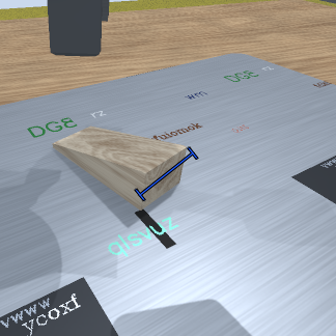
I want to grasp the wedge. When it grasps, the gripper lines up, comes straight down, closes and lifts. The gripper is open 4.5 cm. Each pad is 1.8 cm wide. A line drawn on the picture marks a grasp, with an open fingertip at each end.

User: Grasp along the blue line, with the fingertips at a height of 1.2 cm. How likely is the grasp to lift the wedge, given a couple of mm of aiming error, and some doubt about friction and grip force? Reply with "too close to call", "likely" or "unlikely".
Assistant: likely
